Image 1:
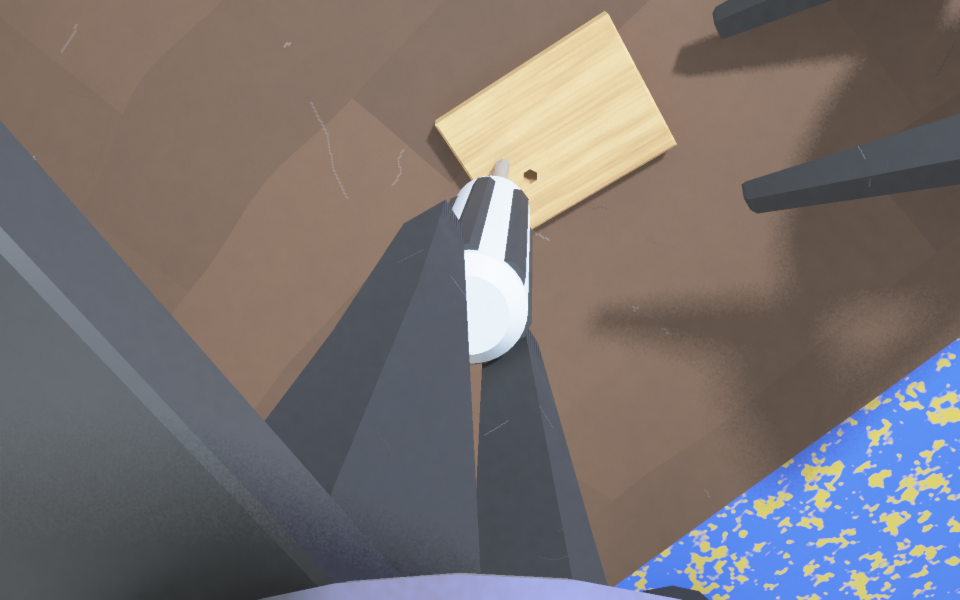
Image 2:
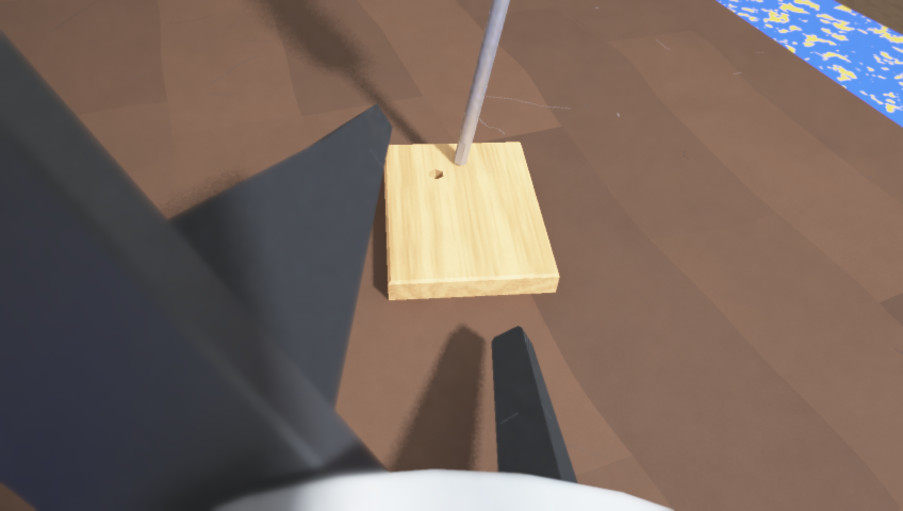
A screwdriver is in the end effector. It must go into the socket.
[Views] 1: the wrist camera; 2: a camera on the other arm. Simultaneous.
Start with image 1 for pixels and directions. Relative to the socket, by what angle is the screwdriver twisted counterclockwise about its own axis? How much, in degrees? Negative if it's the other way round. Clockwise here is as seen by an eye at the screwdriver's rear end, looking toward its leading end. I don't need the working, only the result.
-2
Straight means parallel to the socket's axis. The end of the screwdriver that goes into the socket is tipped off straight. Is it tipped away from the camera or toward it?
away
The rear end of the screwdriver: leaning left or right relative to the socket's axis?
left
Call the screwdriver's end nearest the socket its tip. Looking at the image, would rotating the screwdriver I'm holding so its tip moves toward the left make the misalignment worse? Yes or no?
No
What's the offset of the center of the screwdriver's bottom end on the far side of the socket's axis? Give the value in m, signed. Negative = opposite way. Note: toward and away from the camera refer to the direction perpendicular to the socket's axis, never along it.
-0.0061
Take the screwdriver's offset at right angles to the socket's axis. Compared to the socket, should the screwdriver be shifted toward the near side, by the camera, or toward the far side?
Toward the far side, 6.1 mm.
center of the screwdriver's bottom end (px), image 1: [502, 165]
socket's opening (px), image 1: [530, 176]
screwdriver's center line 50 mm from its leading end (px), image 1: [496, 193]
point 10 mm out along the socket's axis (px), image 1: [532, 185]
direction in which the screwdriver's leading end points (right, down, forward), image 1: [0.07, -0.33, 0.94]
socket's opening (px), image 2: [436, 174]
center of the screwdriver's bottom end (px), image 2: [459, 162]
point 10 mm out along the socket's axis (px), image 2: [436, 151]
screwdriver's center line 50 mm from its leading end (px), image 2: [492, 31]
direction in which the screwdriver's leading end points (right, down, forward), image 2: [-0.19, 0.68, 0.71]
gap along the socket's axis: 0.0004 m
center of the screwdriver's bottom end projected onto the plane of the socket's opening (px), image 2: [459, 162]
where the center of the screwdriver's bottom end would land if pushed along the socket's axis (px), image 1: [502, 164]
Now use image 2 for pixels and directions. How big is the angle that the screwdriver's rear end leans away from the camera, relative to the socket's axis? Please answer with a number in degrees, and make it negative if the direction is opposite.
+1
